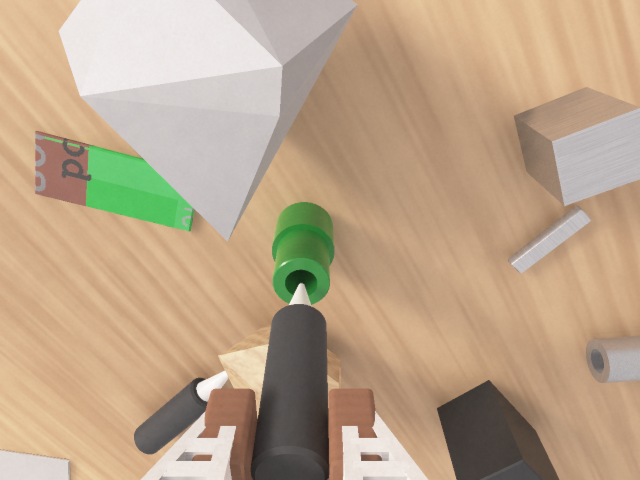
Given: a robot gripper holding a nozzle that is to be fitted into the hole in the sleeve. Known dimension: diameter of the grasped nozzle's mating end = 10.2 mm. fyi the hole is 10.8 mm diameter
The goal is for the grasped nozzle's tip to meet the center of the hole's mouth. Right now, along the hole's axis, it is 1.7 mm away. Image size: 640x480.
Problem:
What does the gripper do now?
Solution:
It's lined up and straight, so guide it straight in.
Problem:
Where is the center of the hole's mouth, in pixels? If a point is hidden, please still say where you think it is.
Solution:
[301, 283]
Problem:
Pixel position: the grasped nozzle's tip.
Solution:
[301, 285]
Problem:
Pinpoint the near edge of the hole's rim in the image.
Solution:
[302, 269]
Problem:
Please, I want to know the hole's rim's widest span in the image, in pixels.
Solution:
33 px
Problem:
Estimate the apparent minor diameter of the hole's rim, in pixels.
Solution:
27 px
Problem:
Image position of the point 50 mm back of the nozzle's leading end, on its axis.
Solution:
[294, 406]
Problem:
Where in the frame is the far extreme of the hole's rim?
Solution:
[300, 296]
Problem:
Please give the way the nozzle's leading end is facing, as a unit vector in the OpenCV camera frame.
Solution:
[0.00, -0.48, 0.88]
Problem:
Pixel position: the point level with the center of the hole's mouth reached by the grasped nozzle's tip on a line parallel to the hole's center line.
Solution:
[301, 283]
